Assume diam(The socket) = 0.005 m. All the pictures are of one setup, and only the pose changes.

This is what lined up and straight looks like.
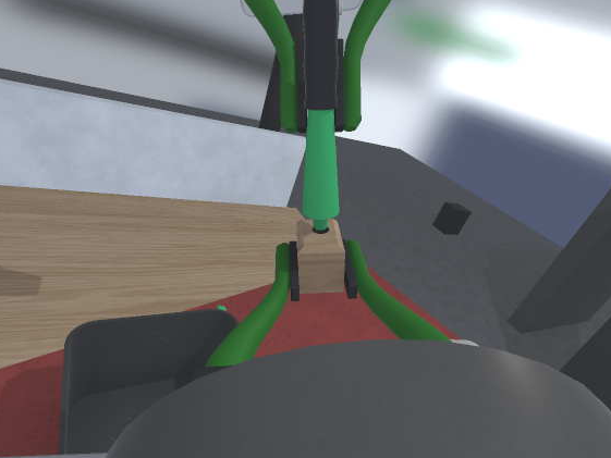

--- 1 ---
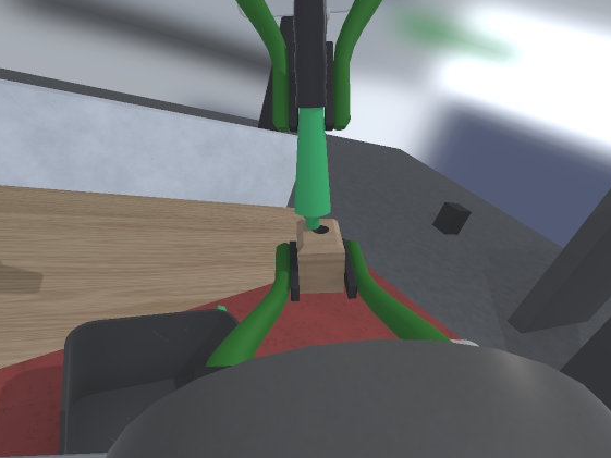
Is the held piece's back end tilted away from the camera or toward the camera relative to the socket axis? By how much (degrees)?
Away, 5.7 degrees
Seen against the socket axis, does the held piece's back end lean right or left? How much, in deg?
Left, 0.2 degrees
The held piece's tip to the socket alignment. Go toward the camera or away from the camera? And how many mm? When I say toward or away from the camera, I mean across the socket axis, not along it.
Toward, 0.9 mm
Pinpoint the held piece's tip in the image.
[312, 227]
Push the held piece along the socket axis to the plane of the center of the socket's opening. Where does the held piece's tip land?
[312, 228]

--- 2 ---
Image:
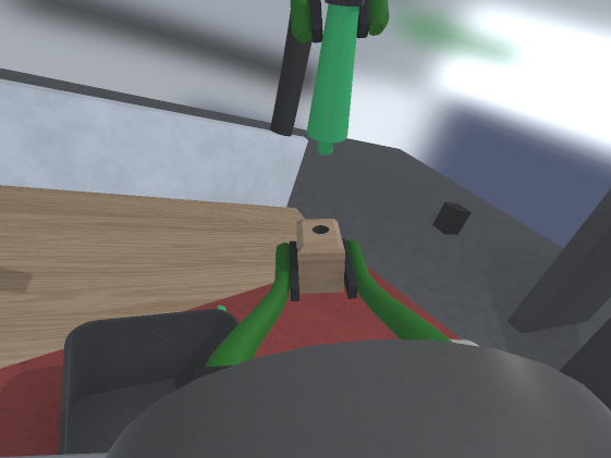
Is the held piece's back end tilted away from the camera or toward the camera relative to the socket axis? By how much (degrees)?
Toward, 10.0 degrees
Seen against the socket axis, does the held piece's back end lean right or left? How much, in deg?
Right, 6.3 degrees
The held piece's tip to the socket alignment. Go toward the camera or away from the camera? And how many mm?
Toward, 1.6 mm
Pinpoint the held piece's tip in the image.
[324, 152]
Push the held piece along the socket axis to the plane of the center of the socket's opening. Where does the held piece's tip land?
[324, 226]

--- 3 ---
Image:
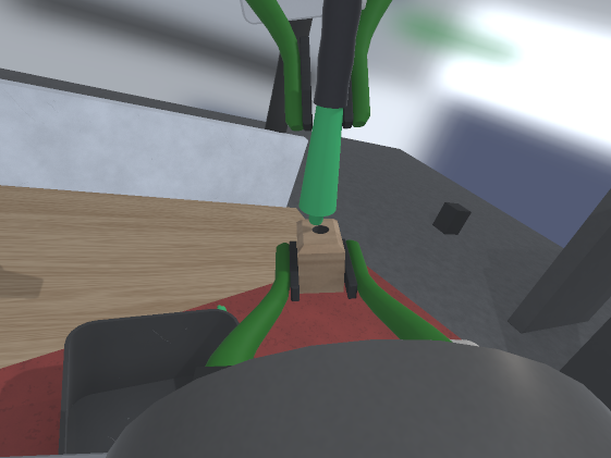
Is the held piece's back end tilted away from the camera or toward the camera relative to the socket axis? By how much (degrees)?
Toward, 5.2 degrees
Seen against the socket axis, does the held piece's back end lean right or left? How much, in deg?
Right, 6.2 degrees
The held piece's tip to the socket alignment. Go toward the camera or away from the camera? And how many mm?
Toward, 0.1 mm
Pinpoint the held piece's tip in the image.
[315, 221]
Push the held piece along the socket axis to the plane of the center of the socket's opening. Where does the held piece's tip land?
[315, 229]

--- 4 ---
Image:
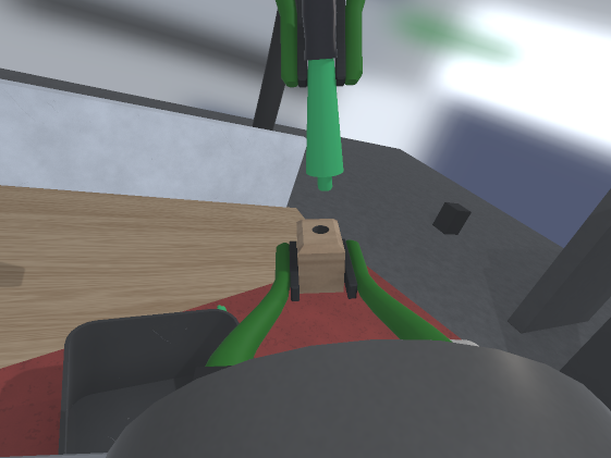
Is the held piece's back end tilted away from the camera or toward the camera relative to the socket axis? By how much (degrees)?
Away, 2.9 degrees
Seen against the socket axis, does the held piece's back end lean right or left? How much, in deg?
Left, 2.2 degrees
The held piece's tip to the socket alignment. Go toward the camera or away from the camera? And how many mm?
Toward, 4.1 mm
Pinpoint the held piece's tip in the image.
[325, 188]
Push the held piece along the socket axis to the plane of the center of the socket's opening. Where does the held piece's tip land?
[324, 222]

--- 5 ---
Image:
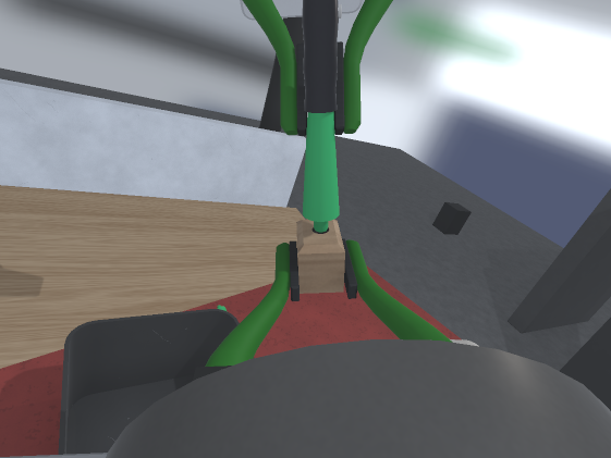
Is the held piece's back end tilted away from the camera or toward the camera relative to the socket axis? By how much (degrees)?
0.0 degrees
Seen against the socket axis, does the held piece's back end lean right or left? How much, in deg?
Left, 0.2 degrees
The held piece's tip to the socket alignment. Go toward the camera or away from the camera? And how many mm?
Away, 0.1 mm
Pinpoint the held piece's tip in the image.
[320, 229]
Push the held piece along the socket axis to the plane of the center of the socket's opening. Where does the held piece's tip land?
[320, 229]

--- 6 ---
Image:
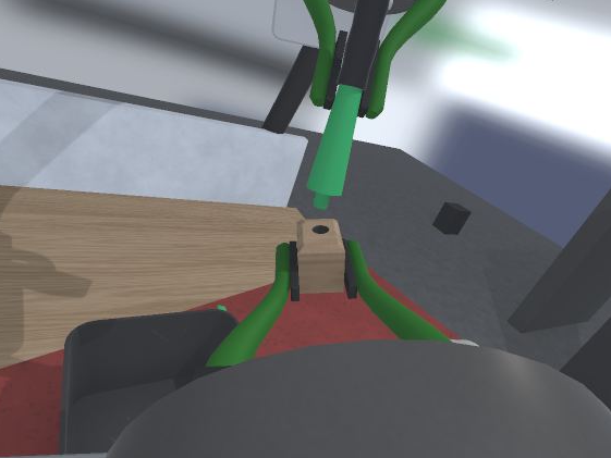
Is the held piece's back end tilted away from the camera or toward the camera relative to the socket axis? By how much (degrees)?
Away, 10.8 degrees
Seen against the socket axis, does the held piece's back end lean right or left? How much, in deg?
Right, 14.1 degrees
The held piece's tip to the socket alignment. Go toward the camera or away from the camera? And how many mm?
Toward, 4.2 mm
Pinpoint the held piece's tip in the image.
[319, 207]
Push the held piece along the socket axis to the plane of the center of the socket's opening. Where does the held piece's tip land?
[319, 222]

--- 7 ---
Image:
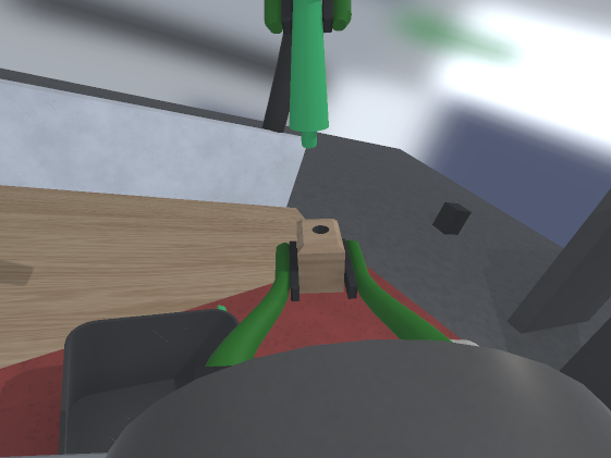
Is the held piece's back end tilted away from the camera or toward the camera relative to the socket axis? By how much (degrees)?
0.0 degrees
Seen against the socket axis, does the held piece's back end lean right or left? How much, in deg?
0.0 degrees
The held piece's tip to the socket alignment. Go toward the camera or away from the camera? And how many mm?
Toward, 4.1 mm
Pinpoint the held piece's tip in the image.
[309, 146]
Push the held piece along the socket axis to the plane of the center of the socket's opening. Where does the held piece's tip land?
[310, 223]
